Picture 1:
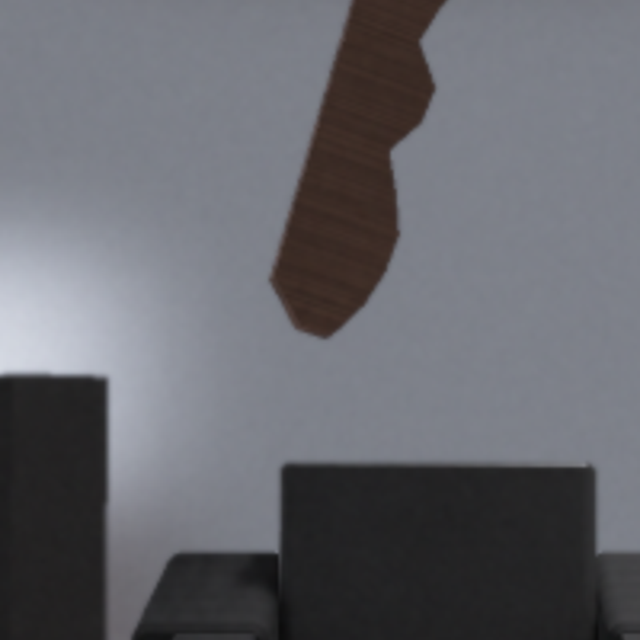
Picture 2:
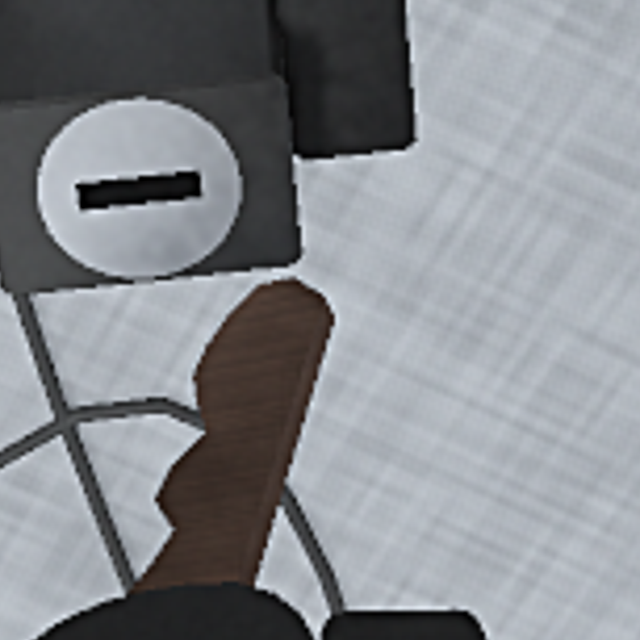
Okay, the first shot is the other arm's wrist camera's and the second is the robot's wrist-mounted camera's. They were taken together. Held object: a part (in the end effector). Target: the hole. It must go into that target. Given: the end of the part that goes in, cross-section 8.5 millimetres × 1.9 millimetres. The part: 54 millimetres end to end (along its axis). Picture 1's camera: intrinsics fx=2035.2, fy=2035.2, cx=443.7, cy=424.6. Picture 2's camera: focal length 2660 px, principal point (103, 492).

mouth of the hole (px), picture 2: (139, 190)
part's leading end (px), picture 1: (313, 332)

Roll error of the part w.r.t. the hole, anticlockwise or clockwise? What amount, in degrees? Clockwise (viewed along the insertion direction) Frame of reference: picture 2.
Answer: 17° anticlockwise

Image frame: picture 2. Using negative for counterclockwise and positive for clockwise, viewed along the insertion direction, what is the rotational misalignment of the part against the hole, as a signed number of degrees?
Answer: -17°
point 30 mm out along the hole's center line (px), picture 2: (140, 425)
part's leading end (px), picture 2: (281, 290)
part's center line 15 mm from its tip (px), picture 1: (366, 149)

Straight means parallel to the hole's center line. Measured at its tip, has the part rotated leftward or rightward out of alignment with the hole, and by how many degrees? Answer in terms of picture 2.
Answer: Rightward, 15°

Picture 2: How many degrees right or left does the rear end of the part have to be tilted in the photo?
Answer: 15° right.
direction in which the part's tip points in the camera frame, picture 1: [-0.26, 0.95, -0.19]
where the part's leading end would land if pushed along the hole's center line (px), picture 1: (312, 471)
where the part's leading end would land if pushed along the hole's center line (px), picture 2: (275, 215)

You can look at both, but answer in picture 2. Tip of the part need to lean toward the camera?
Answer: No
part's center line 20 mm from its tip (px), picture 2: (217, 487)
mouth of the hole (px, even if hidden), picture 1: (438, 468)
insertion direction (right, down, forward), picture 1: [0.00, 1.00, -0.08]

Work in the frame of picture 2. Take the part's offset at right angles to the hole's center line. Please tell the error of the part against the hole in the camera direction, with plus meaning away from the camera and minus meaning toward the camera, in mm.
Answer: +2.6 mm

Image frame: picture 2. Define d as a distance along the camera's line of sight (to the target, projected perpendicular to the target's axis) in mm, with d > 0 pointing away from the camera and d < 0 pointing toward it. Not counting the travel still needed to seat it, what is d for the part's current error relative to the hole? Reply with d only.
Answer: 2.6
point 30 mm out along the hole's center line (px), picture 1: (438, 67)

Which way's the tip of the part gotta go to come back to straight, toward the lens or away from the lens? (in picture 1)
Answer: Away

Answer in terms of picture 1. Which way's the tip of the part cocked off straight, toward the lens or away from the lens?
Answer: Toward
